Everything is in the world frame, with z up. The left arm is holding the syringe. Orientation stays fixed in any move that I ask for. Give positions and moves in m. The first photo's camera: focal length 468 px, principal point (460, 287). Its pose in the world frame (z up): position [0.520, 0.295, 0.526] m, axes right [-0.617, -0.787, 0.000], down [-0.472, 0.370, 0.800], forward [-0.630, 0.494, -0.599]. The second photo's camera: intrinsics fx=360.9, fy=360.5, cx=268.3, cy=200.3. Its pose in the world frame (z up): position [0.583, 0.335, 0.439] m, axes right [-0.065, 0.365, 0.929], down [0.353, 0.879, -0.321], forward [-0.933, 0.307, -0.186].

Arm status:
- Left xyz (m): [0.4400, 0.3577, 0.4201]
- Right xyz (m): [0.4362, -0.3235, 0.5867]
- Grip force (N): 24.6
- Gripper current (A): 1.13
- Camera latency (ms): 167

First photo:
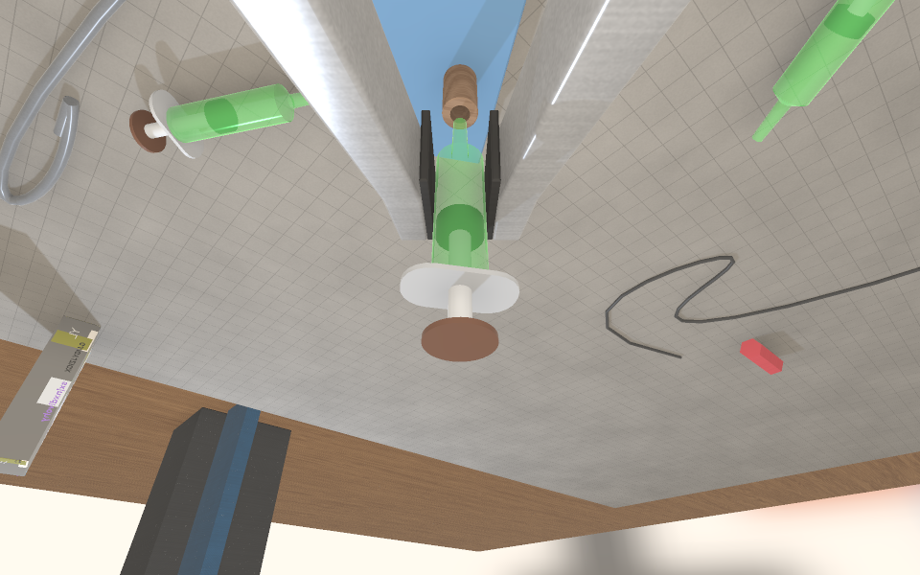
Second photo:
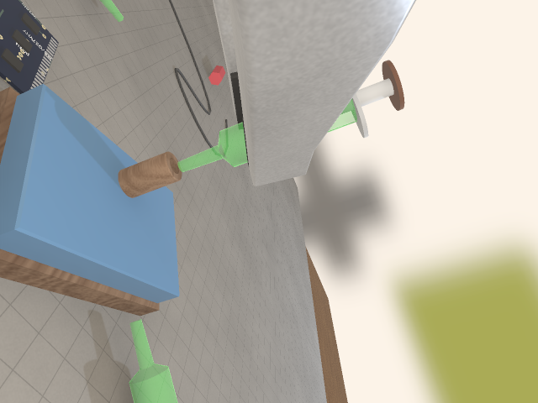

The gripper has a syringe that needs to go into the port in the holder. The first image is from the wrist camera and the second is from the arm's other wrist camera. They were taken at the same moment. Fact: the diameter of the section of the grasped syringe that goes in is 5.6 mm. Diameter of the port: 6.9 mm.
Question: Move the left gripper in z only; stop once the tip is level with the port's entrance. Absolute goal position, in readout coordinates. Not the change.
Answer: [0.4400, 0.3577, 0.4187]
